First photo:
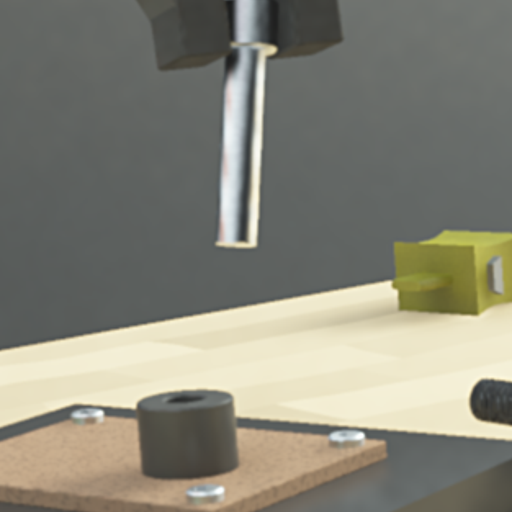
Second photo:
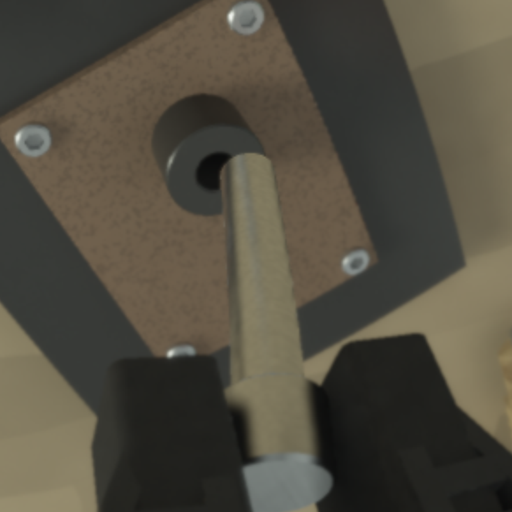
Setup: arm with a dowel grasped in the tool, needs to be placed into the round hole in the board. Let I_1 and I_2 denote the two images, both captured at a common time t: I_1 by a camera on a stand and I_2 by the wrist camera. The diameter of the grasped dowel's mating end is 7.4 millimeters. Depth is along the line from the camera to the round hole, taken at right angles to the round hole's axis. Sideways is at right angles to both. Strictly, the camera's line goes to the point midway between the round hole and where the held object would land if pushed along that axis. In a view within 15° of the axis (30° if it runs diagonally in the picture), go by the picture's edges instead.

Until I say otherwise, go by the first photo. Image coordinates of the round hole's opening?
(184, 398)
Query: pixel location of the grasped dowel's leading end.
(235, 244)
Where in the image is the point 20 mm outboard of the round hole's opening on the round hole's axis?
(176, 296)
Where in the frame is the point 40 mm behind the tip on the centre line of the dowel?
(246, 30)
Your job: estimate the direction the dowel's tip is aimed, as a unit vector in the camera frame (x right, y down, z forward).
[-0.06, 1.00, -0.08]
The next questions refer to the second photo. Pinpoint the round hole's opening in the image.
(217, 172)
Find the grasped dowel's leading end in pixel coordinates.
(247, 175)
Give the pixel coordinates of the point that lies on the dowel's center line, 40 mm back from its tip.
(271, 439)
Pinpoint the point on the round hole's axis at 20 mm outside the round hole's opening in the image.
(250, 234)
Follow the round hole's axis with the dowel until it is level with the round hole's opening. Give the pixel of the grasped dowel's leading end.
(191, 86)
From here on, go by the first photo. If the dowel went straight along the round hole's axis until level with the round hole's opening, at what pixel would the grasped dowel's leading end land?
(248, 408)
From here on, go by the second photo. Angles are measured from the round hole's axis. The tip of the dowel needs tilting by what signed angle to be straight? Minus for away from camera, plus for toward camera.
-1.7°
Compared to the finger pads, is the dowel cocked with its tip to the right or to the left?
Right
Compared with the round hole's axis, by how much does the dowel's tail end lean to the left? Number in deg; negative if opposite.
+14.9
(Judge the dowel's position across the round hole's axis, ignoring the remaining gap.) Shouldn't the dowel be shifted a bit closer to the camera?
No
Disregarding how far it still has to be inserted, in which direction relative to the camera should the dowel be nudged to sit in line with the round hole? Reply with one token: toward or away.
away
